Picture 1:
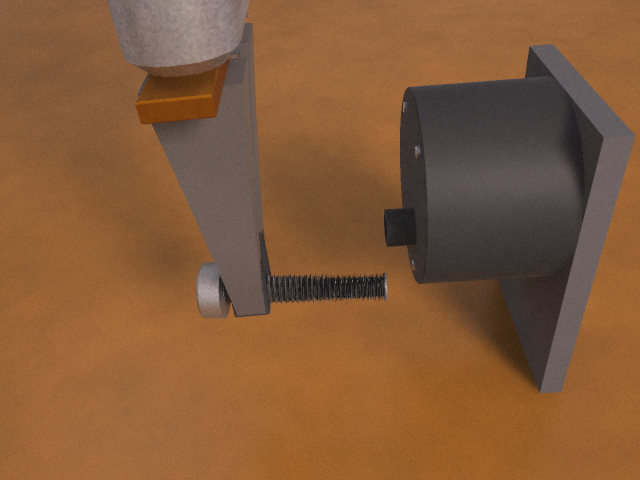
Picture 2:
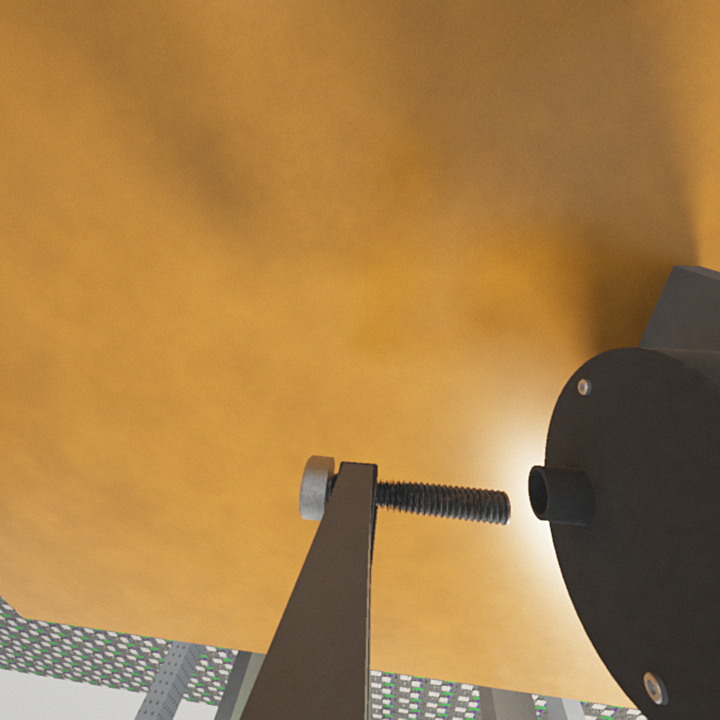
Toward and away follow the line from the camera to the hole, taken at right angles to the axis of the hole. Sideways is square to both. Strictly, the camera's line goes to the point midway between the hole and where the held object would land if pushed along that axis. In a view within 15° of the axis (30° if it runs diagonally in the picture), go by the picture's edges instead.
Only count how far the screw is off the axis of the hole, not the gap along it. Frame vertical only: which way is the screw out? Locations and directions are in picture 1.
Toward the bottom
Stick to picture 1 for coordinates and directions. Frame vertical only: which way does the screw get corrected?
Toward the top
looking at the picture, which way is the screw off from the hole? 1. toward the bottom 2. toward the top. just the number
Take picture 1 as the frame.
1
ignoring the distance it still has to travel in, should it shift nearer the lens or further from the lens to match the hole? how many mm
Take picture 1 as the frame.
further from the lens, 10 mm
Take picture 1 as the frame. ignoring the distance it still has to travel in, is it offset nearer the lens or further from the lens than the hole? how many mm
nearer the lens, 10 mm
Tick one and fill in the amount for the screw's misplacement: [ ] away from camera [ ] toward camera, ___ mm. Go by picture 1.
Toward camera, 10 mm
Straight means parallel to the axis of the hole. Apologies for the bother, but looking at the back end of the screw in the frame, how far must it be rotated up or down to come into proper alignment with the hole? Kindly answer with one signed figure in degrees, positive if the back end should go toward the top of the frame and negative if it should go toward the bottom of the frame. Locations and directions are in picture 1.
-2°
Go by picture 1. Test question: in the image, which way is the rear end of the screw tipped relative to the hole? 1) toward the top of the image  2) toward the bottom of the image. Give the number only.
1
